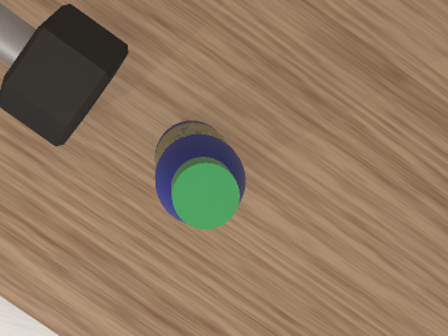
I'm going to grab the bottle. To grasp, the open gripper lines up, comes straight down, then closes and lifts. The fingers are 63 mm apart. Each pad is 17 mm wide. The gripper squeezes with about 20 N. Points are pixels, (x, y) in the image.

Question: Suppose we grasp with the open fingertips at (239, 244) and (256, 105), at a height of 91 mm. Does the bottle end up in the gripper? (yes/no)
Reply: no
